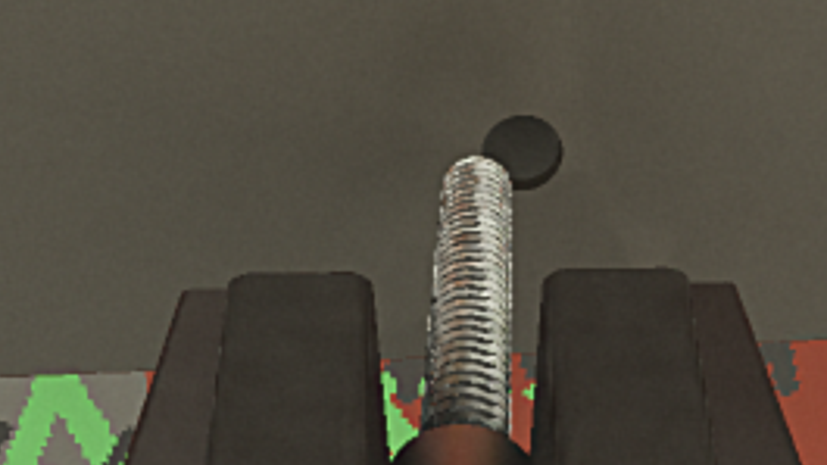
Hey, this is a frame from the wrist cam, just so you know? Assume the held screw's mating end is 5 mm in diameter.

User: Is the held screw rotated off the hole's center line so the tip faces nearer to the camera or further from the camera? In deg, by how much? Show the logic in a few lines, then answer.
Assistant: If it were straight, the held screw would be seen about 25° from end-on
It's seen about 28° from end-on
Its rear end leans 28 - 25 = 3° further from the camera, so its tip points nearer to the camera
Answer: nearer, 3°
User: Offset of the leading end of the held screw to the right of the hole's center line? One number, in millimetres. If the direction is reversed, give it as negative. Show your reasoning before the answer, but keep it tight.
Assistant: Tip at (476, 185), hole at (522, 153)
Gap along the axis ≈ 9.7 mm
Pushed straight in, it lands at (474, 133)
Its miss has a component of 45.7 px to the left
Scale that way ≈ 12.7 px/mm
Offset = 45.7 / 12.7 = 3.6 mm
Answer: -3.6
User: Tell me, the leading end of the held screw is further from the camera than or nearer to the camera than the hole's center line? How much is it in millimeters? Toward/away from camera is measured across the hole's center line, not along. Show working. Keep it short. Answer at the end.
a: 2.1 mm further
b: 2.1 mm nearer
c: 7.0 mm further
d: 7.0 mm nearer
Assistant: Tip at (476, 185), hole at (522, 153)
Gap along the axis ≈ 9.7 mm
Pushed straight in, it lands at (474, 133)
Its miss has a component of 25.0 px nearer to the camera
Scale that way ≈ 11.82 px/mm
Offset = 25.0 / 11.82 = 2.1 mm
Answer: b
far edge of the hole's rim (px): (524, 190)
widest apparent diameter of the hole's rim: 82 px
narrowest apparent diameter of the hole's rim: 75 px
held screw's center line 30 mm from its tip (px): (463, 458)
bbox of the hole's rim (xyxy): [481, 115, 562, 190]
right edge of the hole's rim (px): (562, 149)
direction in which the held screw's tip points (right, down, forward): [0.05, -0.59, 0.81]
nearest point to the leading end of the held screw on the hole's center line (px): (528, 207)
